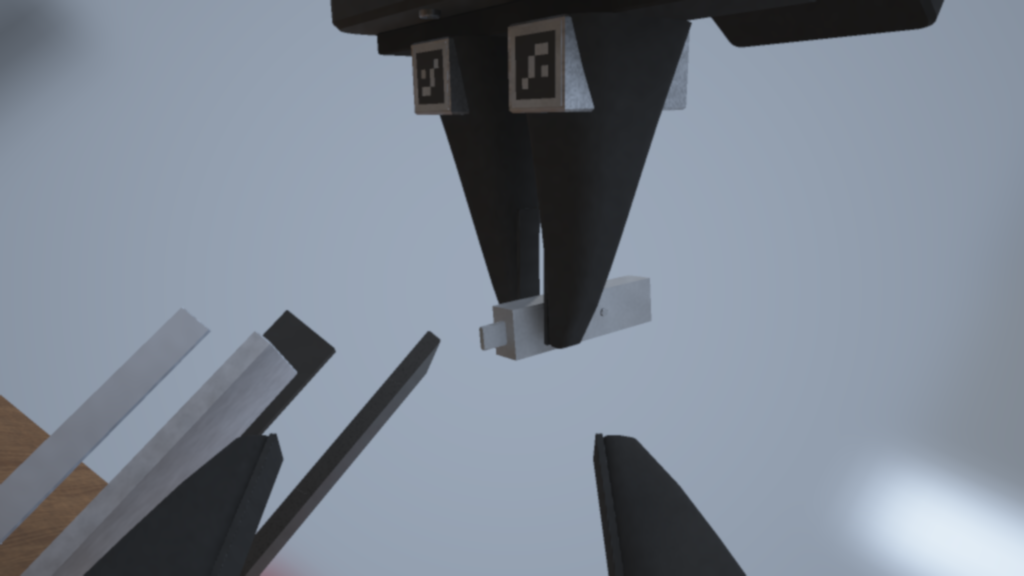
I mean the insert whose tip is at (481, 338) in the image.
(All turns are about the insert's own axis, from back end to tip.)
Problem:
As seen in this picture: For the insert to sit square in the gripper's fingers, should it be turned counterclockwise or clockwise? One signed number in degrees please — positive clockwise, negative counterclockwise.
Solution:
+5
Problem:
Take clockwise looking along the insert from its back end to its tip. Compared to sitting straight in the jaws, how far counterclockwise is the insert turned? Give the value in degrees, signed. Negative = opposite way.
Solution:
-5
